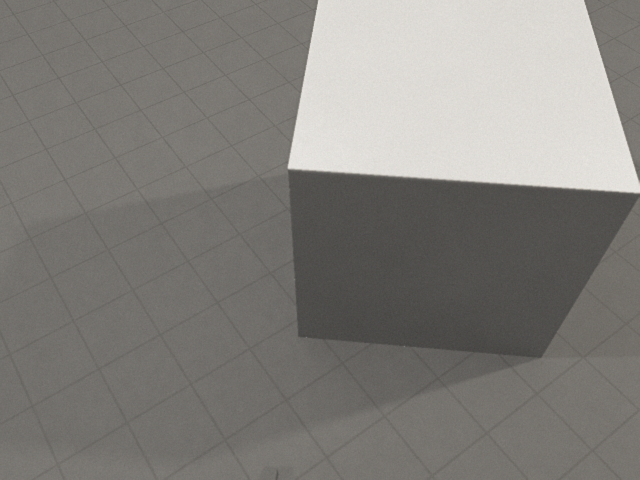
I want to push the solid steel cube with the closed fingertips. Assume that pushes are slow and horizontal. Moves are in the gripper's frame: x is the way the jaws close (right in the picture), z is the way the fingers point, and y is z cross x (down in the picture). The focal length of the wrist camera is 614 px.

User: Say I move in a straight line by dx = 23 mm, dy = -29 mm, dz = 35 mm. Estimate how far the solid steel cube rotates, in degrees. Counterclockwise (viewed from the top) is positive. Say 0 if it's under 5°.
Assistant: 0

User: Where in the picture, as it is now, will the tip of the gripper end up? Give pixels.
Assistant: [386, 288]

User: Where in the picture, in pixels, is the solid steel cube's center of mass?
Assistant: [433, 176]

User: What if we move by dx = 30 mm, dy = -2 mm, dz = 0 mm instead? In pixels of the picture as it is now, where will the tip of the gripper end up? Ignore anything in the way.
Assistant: [432, 474]
